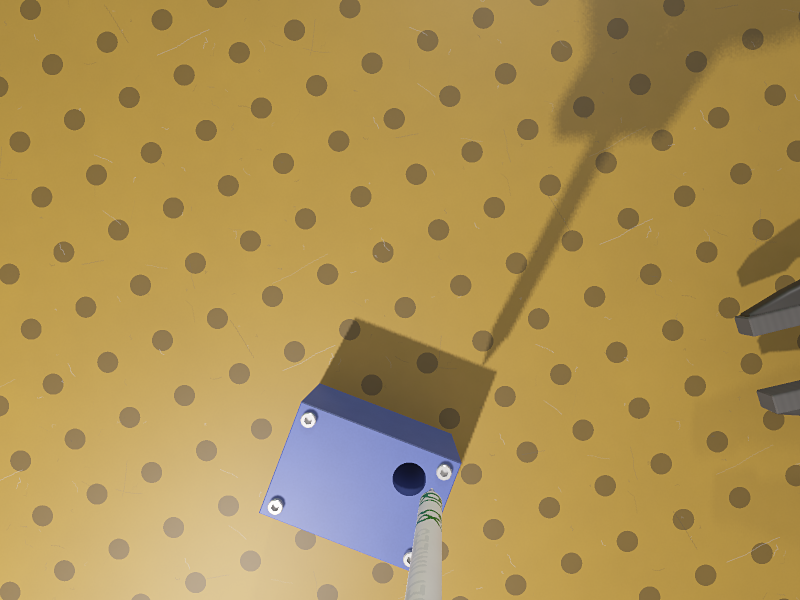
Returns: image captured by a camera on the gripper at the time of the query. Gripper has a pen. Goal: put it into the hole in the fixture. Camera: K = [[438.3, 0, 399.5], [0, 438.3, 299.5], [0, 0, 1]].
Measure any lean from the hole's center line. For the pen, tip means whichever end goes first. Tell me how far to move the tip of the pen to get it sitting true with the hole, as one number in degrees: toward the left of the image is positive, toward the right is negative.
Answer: 4°
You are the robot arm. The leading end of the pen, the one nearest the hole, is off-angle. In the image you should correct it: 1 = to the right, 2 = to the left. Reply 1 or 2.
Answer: 2
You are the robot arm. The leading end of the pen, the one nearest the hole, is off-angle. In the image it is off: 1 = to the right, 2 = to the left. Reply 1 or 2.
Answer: 1
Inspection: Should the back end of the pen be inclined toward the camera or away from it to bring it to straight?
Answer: The back end should be inclined 7° away from the camera.
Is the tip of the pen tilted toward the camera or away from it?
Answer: away
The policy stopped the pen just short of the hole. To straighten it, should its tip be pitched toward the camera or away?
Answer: Its tip should be pitched toward the camera.
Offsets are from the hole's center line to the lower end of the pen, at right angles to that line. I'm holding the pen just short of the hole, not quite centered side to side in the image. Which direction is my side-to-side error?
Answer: Rightward.
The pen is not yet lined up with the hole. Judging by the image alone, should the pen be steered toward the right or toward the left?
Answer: Toward the left
